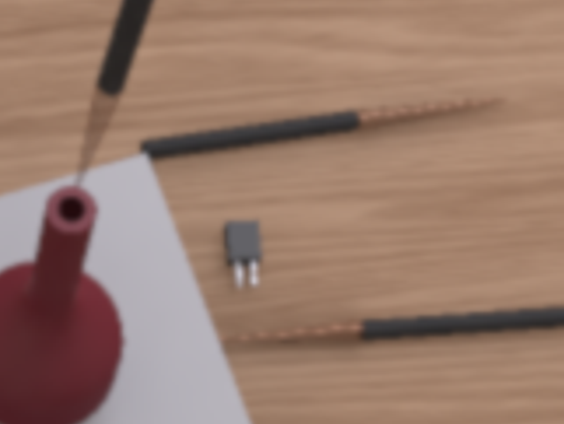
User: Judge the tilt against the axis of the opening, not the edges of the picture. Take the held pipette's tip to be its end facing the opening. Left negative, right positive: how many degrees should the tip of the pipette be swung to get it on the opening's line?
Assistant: 2.6°
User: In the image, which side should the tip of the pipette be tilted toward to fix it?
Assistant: Right
